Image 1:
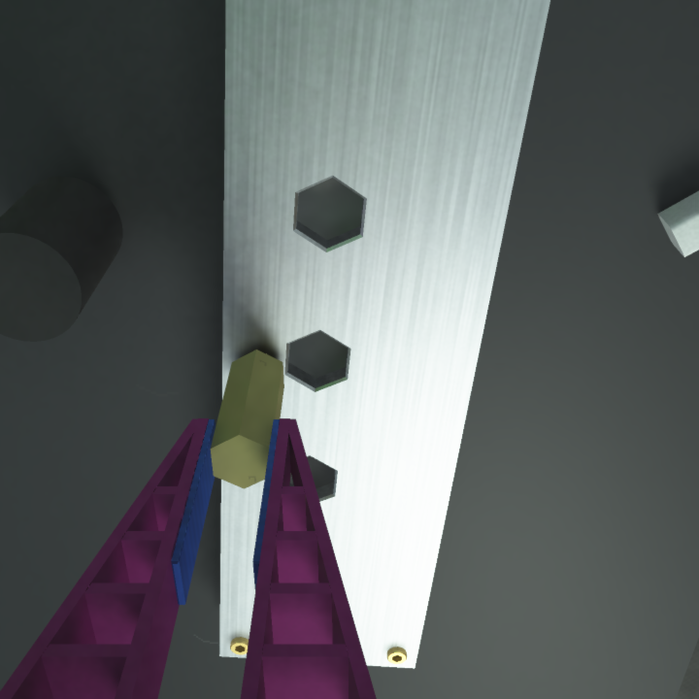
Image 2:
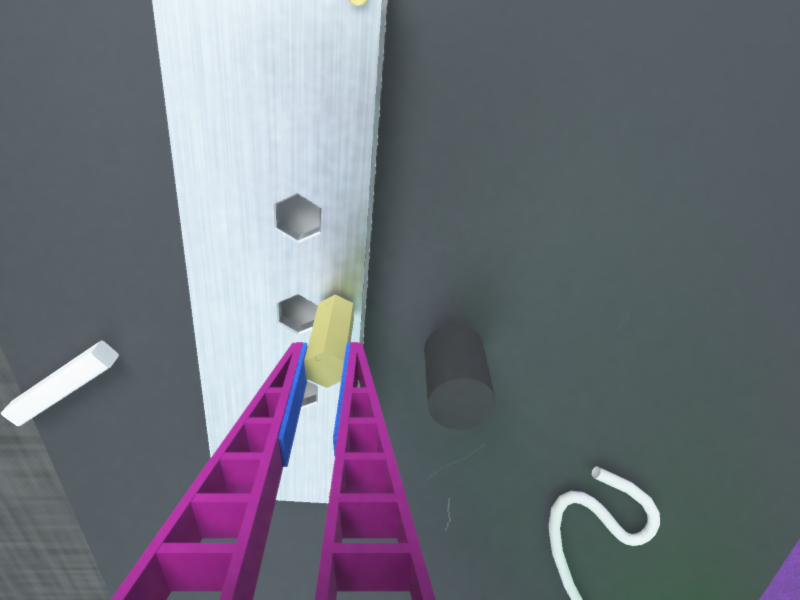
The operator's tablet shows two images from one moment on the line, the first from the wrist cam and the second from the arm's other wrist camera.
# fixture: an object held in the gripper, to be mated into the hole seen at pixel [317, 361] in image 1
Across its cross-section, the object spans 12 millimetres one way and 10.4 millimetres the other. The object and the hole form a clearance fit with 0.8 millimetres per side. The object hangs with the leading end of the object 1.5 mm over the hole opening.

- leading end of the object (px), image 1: (258, 374)
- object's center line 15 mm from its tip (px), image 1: (250, 417)
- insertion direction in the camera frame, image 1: [0.00, -0.52, 0.86]
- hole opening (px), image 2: (298, 314)
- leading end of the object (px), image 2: (336, 311)
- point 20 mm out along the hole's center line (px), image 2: (286, 353)
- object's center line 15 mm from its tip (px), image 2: (331, 339)
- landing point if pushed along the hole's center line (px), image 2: (336, 308)
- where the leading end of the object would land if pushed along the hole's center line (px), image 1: (259, 370)
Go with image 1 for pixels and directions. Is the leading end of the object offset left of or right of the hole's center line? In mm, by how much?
left, 11.7 mm
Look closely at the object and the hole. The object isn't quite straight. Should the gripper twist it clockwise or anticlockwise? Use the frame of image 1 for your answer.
clockwise
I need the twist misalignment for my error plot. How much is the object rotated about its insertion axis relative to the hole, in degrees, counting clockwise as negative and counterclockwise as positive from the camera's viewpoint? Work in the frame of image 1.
5°
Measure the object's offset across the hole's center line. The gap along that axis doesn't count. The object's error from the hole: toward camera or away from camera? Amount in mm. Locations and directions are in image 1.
Away from camera, 4.0 mm.
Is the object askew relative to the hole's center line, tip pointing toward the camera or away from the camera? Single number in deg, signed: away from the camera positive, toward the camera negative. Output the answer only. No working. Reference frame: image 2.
0
